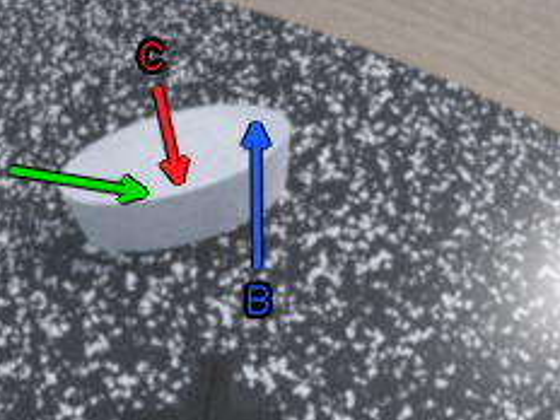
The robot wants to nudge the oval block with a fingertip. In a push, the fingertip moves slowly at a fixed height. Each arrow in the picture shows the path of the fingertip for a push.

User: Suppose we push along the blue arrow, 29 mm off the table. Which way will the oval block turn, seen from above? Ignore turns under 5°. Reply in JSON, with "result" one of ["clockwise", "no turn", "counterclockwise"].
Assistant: {"result": "counterclockwise"}
